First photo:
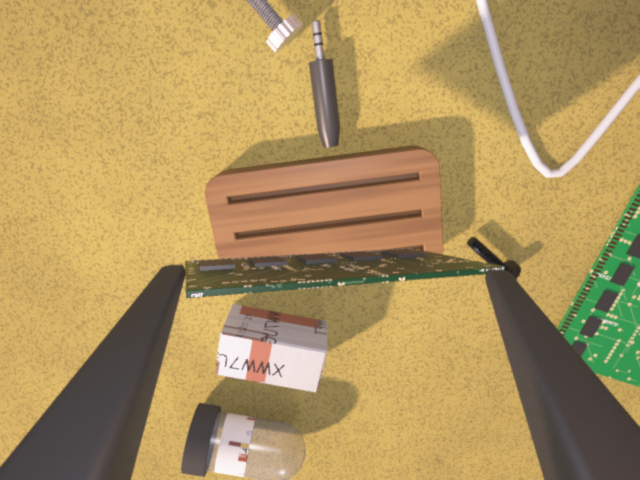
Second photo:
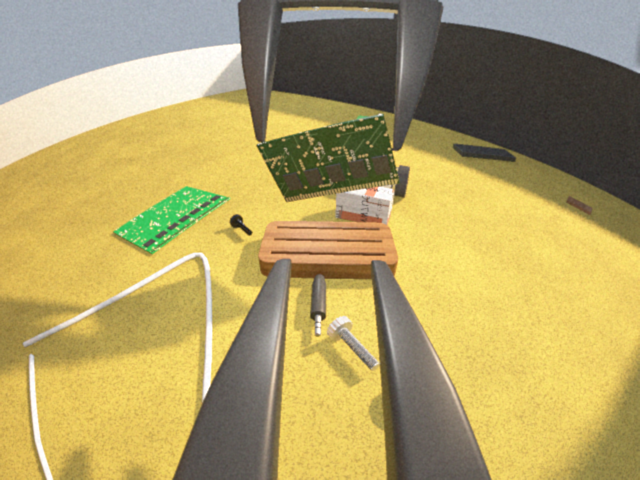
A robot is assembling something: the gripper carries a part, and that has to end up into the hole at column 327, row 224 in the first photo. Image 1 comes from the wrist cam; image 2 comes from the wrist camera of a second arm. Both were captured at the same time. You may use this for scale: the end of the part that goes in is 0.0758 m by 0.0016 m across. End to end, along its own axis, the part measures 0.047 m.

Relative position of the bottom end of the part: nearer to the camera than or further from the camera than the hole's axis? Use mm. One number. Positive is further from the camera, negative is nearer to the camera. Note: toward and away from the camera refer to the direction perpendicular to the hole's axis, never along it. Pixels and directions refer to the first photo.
-0.3
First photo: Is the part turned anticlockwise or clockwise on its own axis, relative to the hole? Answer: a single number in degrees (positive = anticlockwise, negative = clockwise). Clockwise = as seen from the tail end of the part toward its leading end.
-8
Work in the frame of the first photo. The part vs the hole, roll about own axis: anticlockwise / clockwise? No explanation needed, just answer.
clockwise
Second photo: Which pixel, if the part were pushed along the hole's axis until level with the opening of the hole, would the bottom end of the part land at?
(338, 241)
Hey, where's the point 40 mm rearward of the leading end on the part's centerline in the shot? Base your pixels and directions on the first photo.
(351, 275)
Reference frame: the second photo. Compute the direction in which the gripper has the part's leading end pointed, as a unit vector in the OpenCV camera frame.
[0.32, 0.65, 0.68]
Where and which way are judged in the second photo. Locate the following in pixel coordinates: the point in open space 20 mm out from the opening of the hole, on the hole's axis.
(328, 215)
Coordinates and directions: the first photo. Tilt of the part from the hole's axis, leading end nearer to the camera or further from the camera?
further
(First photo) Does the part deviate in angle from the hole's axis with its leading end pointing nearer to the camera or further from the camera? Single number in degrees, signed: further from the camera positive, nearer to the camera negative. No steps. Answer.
+14
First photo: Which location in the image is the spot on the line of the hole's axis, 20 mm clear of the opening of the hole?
(328, 240)
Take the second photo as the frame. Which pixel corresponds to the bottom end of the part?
(340, 192)
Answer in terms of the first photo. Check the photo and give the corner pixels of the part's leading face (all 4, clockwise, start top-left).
(190, 260), (406, 248), (406, 252), (190, 265)
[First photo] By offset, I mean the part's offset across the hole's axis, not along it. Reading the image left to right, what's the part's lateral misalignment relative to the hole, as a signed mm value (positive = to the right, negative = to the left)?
-7.3 mm
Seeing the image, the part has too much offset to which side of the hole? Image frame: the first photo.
The left
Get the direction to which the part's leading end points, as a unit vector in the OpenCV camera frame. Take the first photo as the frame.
[-0.30, -0.08, 0.95]
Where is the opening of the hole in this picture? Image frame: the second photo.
(327, 239)
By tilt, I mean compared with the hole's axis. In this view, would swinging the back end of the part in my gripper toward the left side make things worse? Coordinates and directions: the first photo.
No
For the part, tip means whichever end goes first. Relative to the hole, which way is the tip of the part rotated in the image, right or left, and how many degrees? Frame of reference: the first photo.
Left, 17 degrees
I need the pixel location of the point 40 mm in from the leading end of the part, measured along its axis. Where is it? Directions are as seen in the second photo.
(320, 139)
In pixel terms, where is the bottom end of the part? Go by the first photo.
(306, 256)
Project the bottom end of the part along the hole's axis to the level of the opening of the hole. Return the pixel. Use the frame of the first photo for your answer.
(309, 223)
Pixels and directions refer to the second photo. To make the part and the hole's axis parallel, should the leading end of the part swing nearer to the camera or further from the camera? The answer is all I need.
nearer
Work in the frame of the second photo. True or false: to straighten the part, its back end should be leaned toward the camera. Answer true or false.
false
